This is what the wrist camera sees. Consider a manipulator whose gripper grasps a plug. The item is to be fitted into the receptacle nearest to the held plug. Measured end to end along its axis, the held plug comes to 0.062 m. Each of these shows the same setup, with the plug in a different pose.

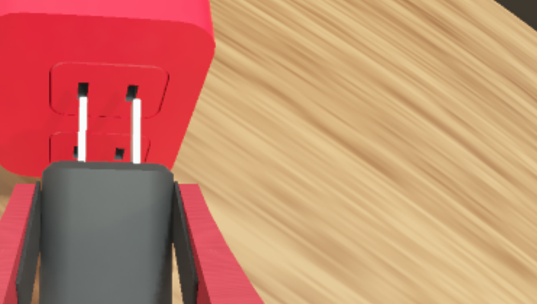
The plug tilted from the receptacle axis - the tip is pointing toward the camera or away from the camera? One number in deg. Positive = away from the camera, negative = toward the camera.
-20
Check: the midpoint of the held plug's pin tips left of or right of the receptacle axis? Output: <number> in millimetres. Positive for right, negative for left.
0.5
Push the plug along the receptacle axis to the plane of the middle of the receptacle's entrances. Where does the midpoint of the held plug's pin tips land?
[109, 75]

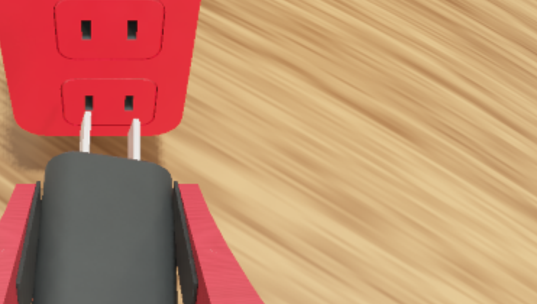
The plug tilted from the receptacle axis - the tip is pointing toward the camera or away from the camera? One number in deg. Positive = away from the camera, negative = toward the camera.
4
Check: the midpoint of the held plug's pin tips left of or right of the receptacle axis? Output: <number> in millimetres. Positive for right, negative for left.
0.1
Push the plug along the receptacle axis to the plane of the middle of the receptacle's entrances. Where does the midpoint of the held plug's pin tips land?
[109, 52]

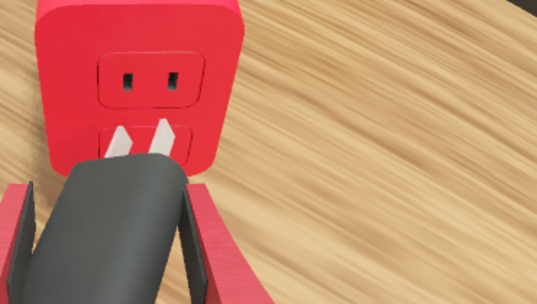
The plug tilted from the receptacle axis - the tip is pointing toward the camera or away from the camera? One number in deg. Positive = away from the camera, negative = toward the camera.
9
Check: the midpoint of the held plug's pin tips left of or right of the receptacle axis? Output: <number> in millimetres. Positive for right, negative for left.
-2.2
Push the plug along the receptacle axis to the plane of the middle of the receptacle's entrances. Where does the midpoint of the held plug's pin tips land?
[142, 79]

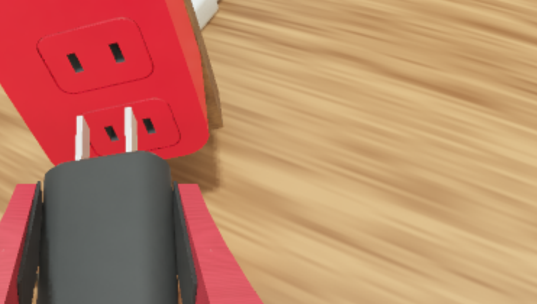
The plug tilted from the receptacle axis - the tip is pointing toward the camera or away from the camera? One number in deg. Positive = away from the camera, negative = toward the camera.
-5
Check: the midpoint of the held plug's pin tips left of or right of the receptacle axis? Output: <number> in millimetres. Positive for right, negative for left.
4.0
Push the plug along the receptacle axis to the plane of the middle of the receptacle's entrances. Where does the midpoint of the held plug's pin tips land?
[109, 59]

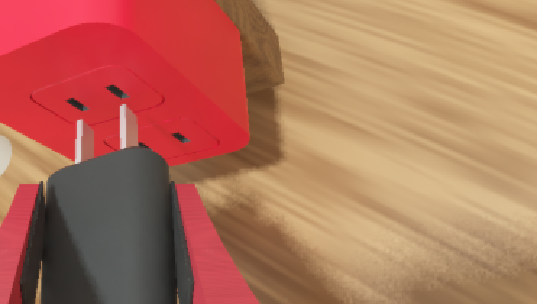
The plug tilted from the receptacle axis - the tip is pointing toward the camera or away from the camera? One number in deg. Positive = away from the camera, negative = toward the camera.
11
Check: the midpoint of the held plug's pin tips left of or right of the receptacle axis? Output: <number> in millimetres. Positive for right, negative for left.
2.7
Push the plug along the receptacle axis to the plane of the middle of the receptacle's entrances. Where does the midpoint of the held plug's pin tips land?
[107, 106]

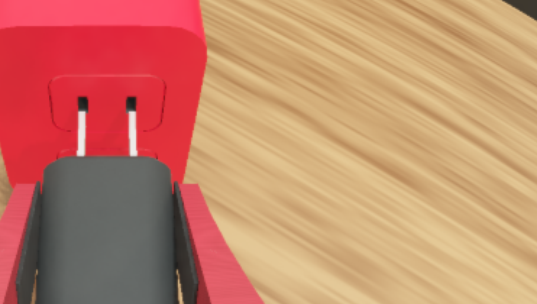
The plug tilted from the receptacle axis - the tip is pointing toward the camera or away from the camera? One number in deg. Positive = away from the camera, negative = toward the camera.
0
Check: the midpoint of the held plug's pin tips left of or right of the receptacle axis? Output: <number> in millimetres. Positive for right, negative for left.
0.0
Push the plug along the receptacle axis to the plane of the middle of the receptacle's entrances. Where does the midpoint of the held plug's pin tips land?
[107, 105]
